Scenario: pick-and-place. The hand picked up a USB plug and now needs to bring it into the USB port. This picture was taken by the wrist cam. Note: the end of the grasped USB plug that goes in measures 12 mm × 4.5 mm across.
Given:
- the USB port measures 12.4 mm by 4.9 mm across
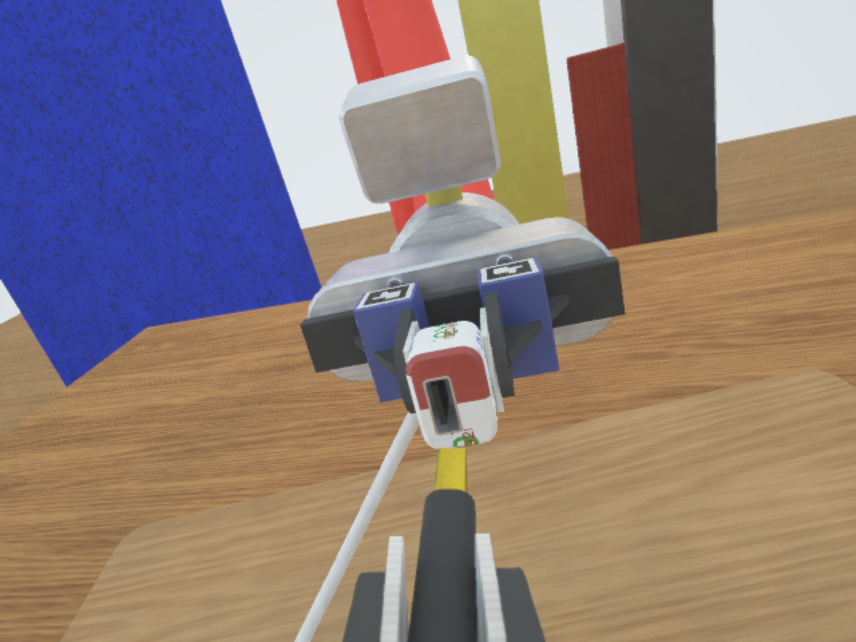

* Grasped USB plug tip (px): (453, 479)
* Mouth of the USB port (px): (443, 406)
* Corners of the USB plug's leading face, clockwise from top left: (438, 447), (466, 447), (467, 510), (440, 509)
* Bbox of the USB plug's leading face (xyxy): [438, 447, 467, 510]
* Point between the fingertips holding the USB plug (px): (441, 602)
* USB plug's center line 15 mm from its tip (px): (450, 547)
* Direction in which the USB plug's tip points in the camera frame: [0.07, -0.34, 0.94]
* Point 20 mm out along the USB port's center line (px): (437, 461)
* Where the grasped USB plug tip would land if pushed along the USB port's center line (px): (457, 398)

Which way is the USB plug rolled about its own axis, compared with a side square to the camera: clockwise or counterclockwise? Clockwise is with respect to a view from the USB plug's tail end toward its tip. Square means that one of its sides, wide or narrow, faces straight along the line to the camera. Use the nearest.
Counterclockwise

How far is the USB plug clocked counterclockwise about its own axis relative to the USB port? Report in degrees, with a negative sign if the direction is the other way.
-11

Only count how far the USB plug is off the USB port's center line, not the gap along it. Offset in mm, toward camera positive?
2.1 mm

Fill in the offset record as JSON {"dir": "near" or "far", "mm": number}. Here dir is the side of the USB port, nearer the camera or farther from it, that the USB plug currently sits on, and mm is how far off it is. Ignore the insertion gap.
{"dir": "near", "mm": 2.1}
